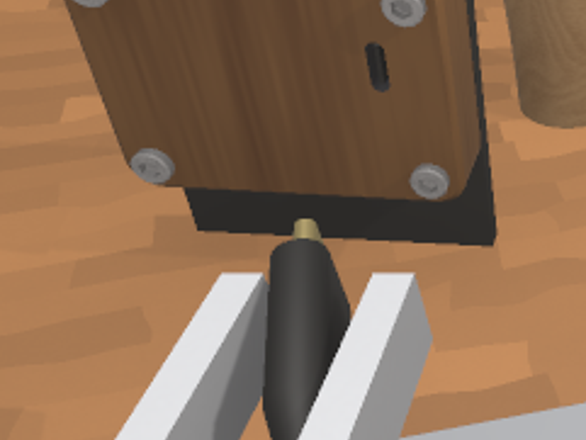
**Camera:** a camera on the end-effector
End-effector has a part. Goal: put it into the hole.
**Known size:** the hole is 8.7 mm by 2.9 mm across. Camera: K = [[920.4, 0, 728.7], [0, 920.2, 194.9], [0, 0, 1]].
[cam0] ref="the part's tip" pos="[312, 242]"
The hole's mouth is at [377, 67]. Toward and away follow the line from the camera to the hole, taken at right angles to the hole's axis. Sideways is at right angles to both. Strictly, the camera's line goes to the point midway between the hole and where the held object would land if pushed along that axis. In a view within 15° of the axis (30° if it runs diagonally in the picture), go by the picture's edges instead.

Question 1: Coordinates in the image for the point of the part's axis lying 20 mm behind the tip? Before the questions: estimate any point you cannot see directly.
[311, 366]
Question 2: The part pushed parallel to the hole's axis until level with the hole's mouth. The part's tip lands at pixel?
[404, 82]
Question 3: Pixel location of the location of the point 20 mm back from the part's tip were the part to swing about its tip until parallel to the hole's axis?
[243, 362]
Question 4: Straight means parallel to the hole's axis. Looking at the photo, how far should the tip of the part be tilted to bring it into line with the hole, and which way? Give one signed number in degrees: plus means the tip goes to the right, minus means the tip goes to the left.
18°
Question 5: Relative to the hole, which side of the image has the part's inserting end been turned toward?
Left
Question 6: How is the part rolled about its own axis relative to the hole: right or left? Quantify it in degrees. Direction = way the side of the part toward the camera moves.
left, 4°
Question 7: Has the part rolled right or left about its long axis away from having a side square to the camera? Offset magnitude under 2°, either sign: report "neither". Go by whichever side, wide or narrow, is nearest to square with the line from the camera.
left
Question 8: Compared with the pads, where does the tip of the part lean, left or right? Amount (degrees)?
left, 19°
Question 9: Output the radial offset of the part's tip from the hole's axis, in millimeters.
4 mm
